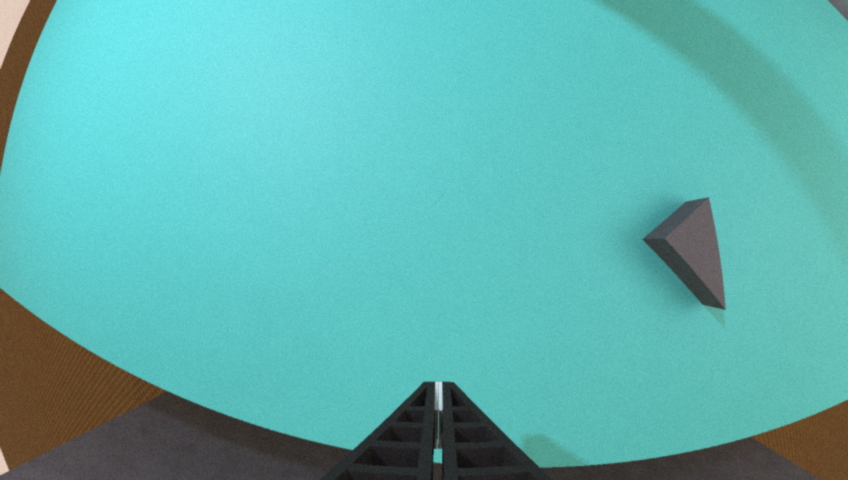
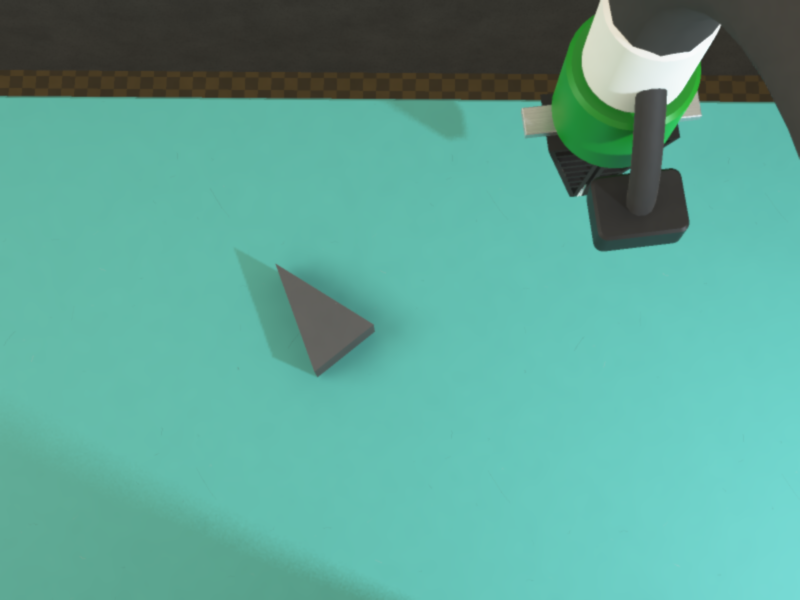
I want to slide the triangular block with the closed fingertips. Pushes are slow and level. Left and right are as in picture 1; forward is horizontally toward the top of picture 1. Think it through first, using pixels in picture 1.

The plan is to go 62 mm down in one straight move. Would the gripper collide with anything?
Path of the gripper's tip: (438, 399) to (439, 353)
Height above the table: 81 mm to 19 mm
Nothing is in the way.
Answer: No.
